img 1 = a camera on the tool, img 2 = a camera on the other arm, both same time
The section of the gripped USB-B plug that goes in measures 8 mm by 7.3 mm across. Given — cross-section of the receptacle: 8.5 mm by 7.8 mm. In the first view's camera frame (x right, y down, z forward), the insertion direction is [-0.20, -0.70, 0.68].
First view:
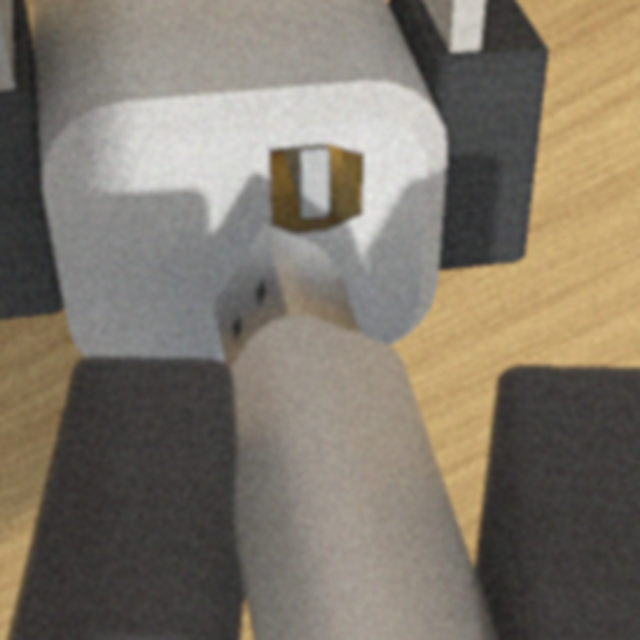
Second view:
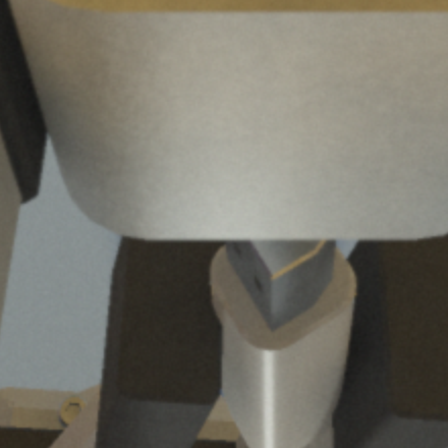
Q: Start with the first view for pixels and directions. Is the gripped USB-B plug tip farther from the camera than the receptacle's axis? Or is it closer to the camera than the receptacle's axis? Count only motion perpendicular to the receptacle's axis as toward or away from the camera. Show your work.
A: The first view: leading end at [280, 278], receptacle at [317, 189]
The second view: leading end at [283, 217], receptacle at [347, 149]
Let g be the gap along the axis, d the offset away from the first view's camera, and s the offset to the right in the first view
s ≈ -4.7 mm
In the first view it looks 5.5 mm out along the axis: 0.57 g + 0.82 d + 0.03 s = 5.5
In the second view it looks 6.2 mm out along the axis: 0.48 g - 0.88 d + 0.07 s = 6.2
Solving: g = 11.5 mm, d = -1.1 mm
Final answer: closer

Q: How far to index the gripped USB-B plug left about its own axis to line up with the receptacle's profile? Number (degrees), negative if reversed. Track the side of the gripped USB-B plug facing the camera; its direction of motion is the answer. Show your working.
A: Across its leading end, its midline runs from [238, 262] to [321, 294]
Matched to the receptacle, that would run from [232, 284] to [327, 273]
So it's rolled about 32° right
Final answer: 32

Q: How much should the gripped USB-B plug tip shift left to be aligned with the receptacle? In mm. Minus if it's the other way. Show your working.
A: Leading end at [280, 278], receptacle at [317, 189]
Gap along the axis ≈ 11.5 mm
Pushed straight in, it lands at [258, 193]
Its miss has a component of 57.8 px left
Scale that way ≈ 12.24 px/mm
Offset = 57.8 / 12.24 = 4.7 mm
Final answer: -4.7
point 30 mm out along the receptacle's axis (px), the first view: [396, 441]
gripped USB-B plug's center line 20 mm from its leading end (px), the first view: [328, 465]
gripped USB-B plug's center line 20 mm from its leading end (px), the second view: [282, 308]
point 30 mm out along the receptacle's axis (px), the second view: [332, 300]
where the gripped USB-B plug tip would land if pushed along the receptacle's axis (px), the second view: [284, 151]

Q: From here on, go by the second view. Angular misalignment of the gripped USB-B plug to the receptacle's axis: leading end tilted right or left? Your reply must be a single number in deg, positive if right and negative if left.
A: 0
